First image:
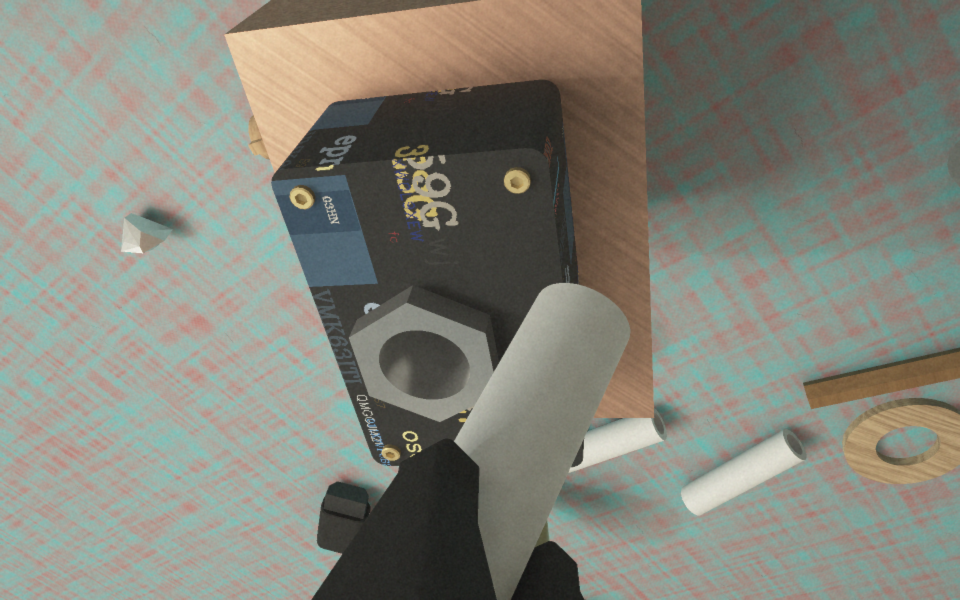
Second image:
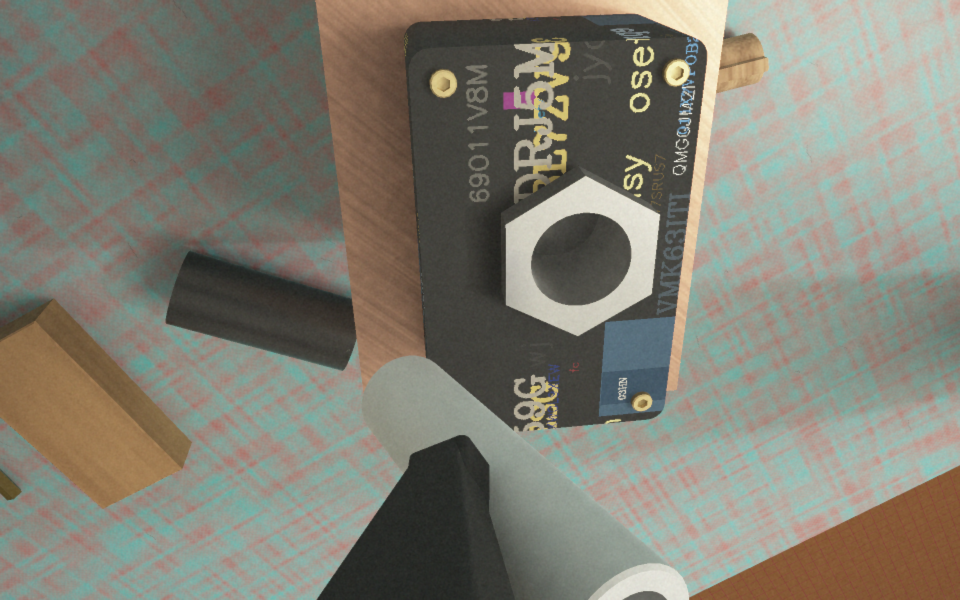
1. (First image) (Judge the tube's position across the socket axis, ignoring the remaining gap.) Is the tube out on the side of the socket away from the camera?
No
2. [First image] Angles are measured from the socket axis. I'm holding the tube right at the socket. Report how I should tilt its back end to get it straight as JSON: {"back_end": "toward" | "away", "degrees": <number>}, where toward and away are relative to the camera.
{"back_end": "toward", "degrees": 16}
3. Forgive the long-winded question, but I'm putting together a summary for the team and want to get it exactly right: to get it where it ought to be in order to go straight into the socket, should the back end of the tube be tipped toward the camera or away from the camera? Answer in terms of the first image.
Toward
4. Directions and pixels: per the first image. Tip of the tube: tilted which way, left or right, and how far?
16° to the right
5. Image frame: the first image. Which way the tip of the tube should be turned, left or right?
It should be turned to the left.
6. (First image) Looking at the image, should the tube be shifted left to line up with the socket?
Yes
